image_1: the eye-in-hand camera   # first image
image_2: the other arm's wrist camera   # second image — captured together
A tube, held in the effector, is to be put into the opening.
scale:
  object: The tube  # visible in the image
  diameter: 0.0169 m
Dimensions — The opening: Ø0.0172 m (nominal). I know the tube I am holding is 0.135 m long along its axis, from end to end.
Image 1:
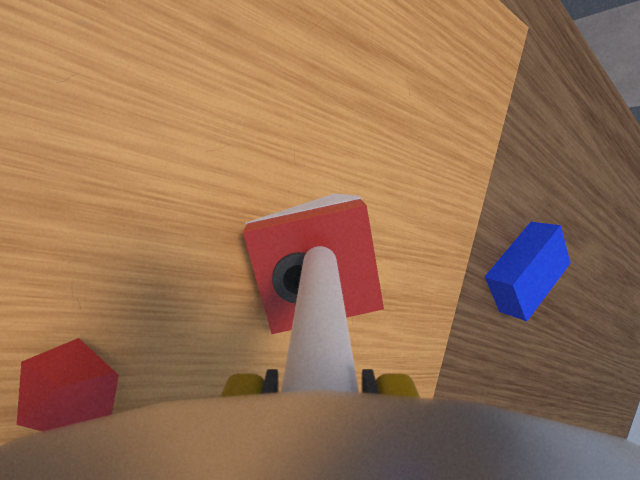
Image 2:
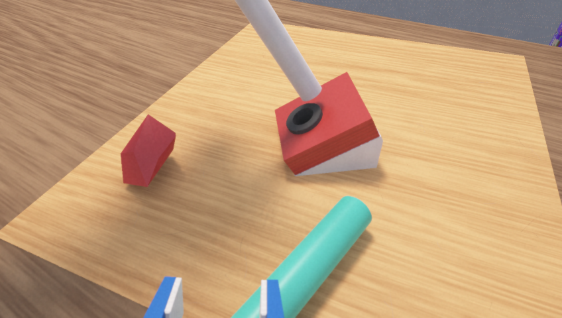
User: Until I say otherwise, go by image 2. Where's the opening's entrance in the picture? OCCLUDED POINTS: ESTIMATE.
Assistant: (302, 116)
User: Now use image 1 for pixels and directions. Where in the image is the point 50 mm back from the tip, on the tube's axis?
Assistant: (320, 297)
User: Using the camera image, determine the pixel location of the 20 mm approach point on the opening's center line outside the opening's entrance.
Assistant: (300, 296)
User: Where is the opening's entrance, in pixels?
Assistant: (298, 279)
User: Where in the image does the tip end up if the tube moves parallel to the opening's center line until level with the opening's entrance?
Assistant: (318, 257)
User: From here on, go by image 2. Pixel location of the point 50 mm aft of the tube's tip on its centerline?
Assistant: (274, 36)
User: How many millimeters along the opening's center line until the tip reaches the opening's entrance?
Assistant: 8 mm
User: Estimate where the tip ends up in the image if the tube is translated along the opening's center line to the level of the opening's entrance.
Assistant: (315, 100)
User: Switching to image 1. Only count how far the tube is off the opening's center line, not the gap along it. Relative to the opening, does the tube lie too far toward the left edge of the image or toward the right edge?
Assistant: It lies too far toward the right edge.
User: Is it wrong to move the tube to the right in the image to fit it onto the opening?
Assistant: Yes
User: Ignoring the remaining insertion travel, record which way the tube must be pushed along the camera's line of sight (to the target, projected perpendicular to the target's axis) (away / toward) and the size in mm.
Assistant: Away, 11 mm
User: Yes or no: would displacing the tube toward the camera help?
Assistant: No
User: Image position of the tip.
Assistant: (320, 262)
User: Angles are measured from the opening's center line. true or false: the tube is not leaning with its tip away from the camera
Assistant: false
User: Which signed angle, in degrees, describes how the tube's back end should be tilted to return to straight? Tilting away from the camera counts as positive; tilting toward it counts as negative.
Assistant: +6°
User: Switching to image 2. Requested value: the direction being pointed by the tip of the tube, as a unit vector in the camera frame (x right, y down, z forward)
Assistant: [0.54, 0.65, 0.54]
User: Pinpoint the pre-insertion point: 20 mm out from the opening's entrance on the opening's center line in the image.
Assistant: (290, 97)
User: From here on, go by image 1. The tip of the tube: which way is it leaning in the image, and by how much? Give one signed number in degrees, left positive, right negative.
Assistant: -4°
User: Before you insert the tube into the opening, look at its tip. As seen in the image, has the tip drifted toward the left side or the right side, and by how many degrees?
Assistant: The right side, 4 degrees
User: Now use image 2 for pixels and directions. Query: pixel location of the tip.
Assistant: (311, 93)
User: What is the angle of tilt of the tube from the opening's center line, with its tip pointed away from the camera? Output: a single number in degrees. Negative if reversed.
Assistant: -7
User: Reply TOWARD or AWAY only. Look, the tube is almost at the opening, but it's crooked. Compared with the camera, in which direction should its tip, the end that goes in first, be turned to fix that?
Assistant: AWAY
